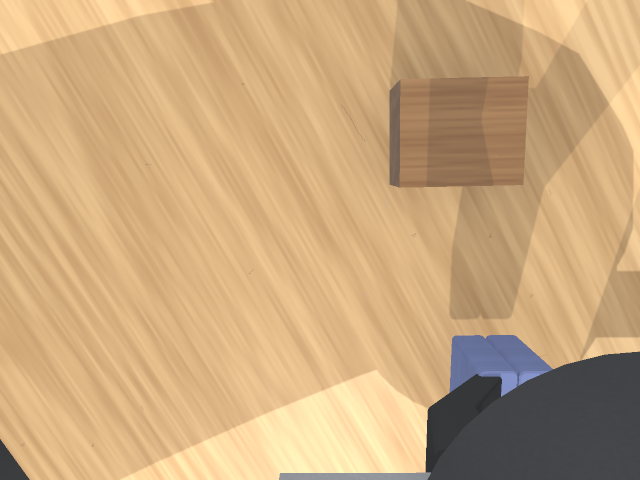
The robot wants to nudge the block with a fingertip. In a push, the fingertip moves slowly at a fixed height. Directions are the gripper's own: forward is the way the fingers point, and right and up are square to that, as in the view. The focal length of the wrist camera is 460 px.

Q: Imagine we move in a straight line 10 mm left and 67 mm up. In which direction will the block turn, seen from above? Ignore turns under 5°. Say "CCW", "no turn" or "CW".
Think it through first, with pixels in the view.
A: The push goes from [482, 372] to [459, 161].
In the view, it goes mostly up.
The center of mass is at [452, 135]. Projected to the push's height, it's at [457, 134].
The push's line passes through the center of mass.
Pushing up, through the center of mass, slides it with almost no turn.
Answer: no turn

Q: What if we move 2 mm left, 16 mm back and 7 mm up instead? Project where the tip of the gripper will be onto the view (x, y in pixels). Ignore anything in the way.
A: [495, 373]

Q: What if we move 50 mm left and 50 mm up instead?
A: [327, 219]

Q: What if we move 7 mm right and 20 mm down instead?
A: [499, 429]

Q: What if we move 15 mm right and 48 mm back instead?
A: [627, 469]
